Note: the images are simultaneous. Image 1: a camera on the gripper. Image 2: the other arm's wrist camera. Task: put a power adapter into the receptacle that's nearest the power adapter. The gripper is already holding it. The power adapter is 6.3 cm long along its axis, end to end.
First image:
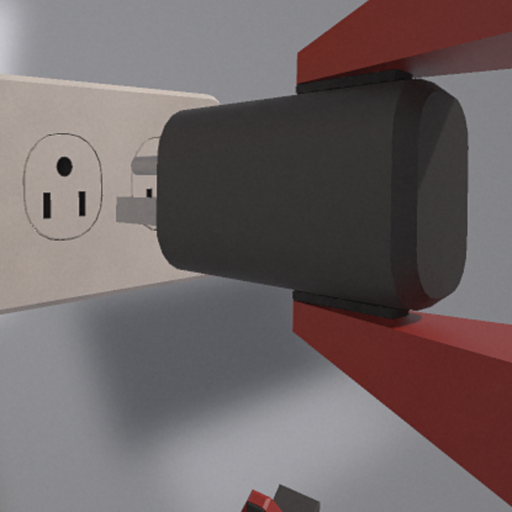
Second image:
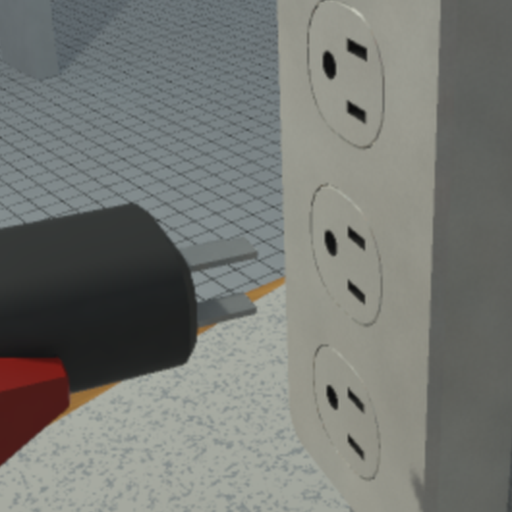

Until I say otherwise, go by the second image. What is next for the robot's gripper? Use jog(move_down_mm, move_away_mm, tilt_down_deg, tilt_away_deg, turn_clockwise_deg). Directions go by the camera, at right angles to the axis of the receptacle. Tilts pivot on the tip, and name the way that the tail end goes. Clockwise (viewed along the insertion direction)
jog(3.7, 2.8, 2, 1, -2)
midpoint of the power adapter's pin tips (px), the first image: (135, 188)
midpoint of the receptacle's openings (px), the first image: (64, 186)
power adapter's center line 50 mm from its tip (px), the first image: (349, 193)
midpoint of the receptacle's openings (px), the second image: (344, 254)
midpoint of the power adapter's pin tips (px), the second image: (241, 262)
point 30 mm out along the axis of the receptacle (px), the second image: (212, 289)
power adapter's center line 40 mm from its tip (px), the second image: (45, 306)
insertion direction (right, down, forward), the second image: [0.91, -0.20, 0.35]
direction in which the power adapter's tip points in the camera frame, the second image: [0.92, -0.17, 0.37]
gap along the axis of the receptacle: 23.7 mm
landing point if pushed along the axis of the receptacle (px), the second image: (344, 236)
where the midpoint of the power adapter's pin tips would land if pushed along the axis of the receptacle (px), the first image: (77, 187)
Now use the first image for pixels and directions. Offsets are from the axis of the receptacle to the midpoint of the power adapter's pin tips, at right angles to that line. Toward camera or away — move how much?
4.6 mm toward the camera.
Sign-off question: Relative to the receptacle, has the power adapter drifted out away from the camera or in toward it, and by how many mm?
Out away from the camera, 4.6 mm
